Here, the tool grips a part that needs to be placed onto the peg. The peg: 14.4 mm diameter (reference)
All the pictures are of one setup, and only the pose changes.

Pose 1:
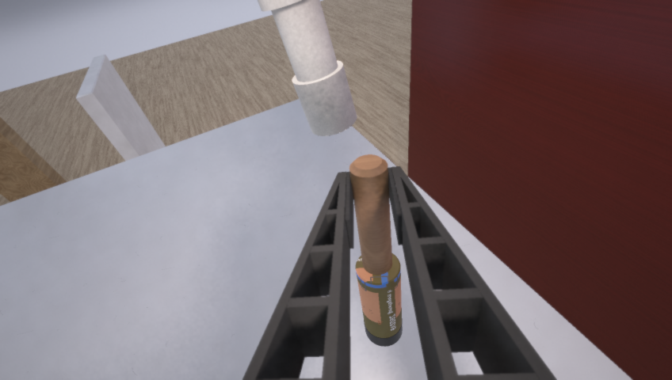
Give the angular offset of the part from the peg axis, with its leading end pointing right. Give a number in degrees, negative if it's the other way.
8

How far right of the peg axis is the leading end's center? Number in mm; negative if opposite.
-11.6

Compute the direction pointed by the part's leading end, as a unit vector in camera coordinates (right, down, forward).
[0.28, 0.72, 0.63]

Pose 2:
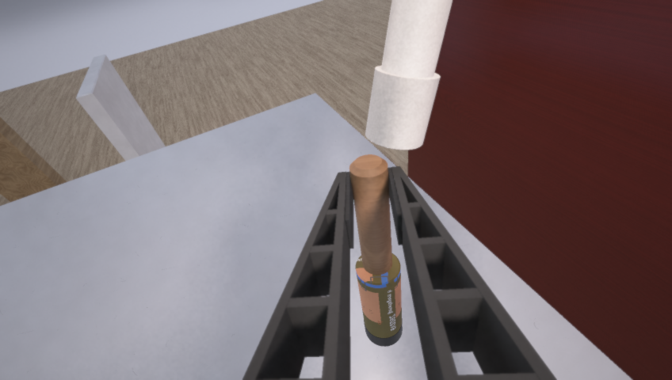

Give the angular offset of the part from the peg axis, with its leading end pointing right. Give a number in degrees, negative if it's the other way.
-13

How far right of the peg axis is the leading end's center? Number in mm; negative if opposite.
10.0

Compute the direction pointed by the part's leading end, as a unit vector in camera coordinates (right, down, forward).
[-0.09, 0.84, 0.53]

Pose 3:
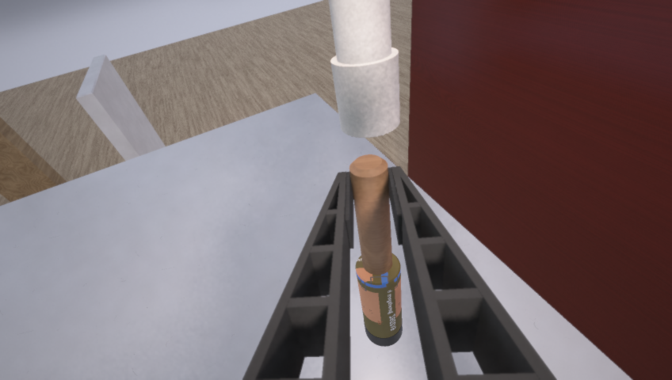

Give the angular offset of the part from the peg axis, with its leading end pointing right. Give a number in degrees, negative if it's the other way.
0

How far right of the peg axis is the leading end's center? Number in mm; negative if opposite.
1.9

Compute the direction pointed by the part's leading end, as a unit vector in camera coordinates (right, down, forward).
[0.15, 0.79, 0.60]

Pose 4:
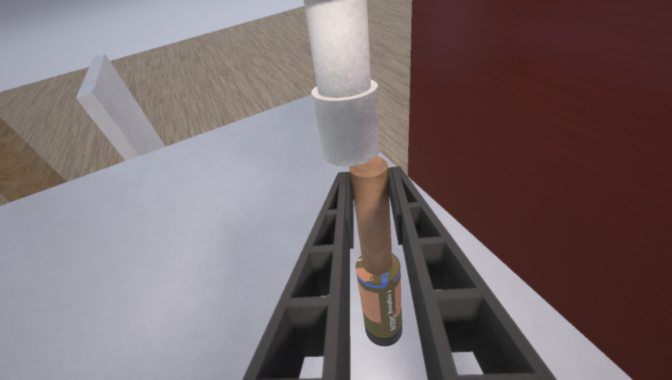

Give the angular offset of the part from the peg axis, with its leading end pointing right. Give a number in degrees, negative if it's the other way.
-1

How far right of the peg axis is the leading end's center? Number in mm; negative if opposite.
-5.9

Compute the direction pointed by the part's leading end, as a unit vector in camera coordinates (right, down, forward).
[0.12, 0.80, 0.59]

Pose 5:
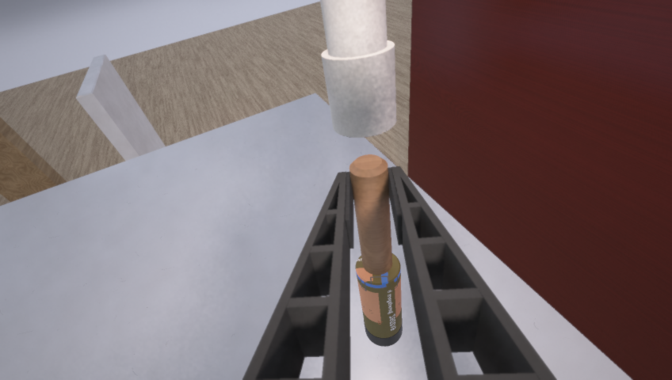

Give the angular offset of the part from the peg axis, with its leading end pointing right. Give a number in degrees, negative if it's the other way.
0

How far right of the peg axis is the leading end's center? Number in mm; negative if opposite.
0.0

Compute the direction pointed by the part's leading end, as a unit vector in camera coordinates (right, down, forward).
[0.14, 0.79, 0.60]

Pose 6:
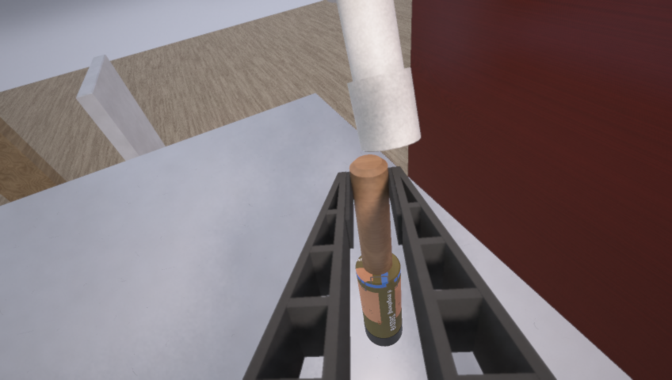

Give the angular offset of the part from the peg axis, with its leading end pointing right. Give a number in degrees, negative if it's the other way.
7

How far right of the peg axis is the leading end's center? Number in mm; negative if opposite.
8.5

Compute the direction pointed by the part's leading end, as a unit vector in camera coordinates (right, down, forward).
[0.23, 0.92, 0.30]
